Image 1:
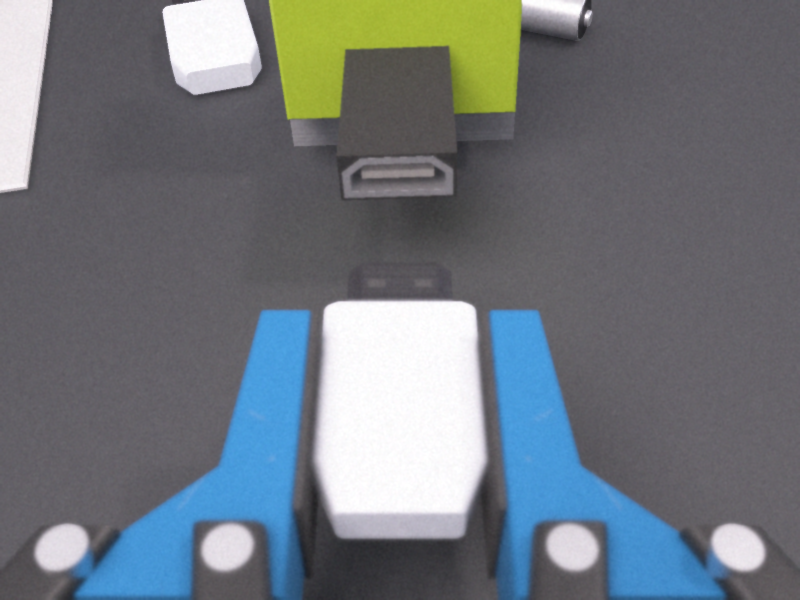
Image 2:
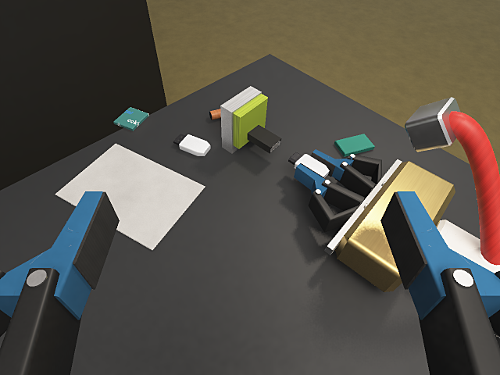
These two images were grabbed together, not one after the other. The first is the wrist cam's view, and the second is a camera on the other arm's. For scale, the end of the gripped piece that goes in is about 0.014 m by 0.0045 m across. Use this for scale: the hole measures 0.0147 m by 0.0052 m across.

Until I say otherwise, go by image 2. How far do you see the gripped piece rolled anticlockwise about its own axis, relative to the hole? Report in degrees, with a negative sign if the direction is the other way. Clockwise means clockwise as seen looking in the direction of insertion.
-2
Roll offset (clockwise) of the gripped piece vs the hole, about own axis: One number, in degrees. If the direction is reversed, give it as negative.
+2
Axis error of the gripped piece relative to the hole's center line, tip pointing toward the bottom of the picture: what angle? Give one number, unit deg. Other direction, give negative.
0
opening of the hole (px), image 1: (397,177)
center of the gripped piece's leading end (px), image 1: (399,272)
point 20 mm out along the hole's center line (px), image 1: (397,267)
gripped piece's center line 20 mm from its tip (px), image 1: (399,388)
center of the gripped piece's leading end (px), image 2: (292,156)
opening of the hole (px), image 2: (275,146)
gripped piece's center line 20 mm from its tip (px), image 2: (309,166)
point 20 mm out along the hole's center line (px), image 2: (291,155)
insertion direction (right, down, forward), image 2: [-0.76, -0.53, 0.38]
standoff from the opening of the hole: 21 mm
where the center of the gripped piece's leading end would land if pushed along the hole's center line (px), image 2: (275,145)
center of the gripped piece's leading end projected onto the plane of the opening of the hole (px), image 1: (399,177)
